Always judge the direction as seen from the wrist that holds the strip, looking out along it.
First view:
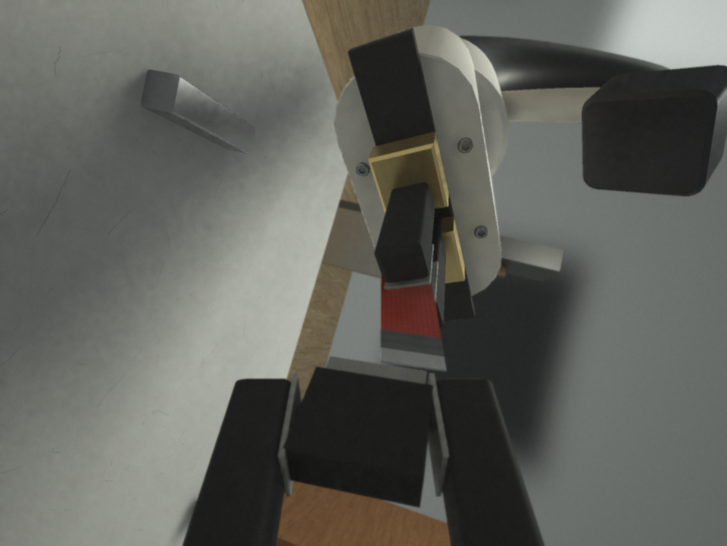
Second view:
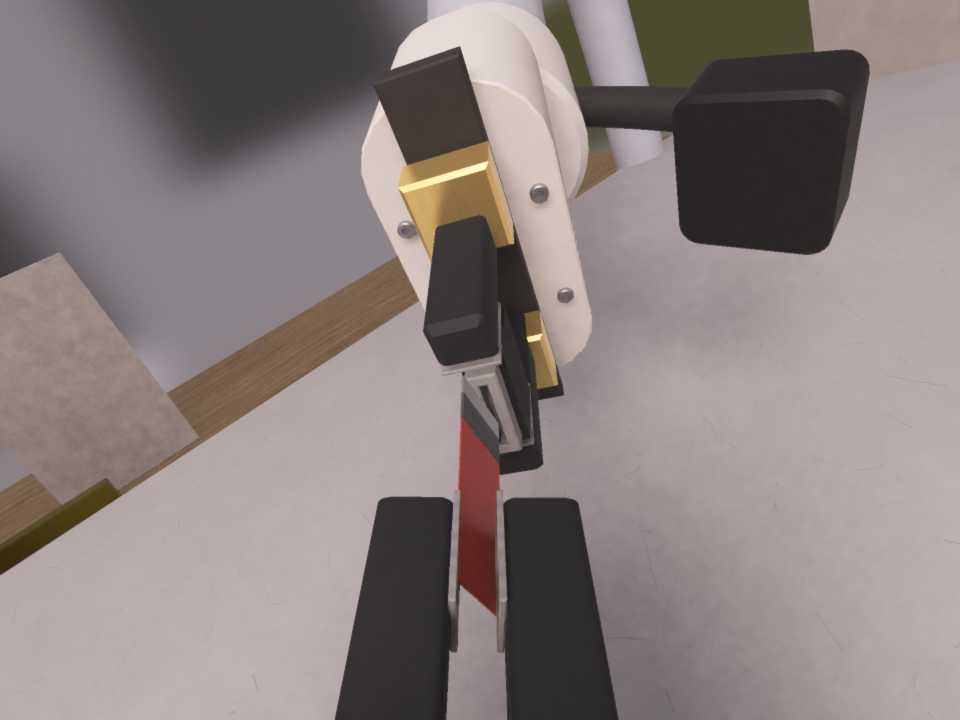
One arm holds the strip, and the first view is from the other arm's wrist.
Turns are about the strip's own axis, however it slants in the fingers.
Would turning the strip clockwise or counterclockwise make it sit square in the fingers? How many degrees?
clockwise, 27°

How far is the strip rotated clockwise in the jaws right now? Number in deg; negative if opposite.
-27
